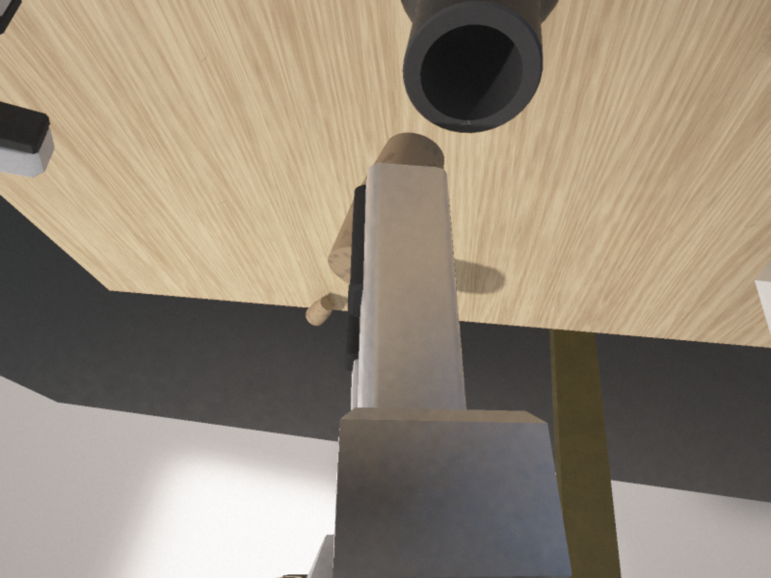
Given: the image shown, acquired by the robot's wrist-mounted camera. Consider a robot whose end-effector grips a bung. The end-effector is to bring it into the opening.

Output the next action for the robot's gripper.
Swing the bung's tail end 7° right and 7° to the near side, pivoting on its leading end. Move the bung 7.7 mm right and 15.2 mm to the near side. Then push it straight in.
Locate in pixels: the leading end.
[414, 156]
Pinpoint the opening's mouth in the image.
[470, 76]
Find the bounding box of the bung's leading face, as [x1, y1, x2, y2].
[385, 132, 444, 177]
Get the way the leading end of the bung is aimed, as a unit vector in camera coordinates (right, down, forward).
[0.28, -0.87, 0.41]
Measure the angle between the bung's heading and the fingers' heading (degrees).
16°
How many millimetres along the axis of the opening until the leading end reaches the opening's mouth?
2.6 mm
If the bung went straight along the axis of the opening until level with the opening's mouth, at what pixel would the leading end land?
[416, 146]
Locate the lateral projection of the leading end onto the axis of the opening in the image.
[469, 86]
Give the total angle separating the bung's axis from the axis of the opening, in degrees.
10°
